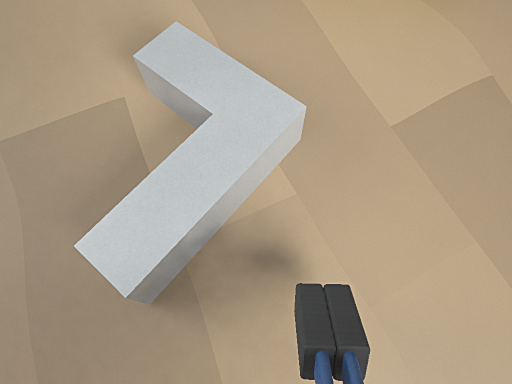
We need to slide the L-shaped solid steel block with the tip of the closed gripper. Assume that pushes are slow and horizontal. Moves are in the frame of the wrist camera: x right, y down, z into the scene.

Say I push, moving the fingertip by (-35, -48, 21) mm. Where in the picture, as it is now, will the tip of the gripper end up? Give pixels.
(220, 158)

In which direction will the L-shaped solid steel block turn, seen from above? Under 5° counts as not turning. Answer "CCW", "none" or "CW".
none

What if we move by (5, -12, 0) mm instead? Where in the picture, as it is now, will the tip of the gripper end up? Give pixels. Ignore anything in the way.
(336, 261)

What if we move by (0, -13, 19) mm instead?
(312, 248)

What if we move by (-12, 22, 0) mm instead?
(286, 367)
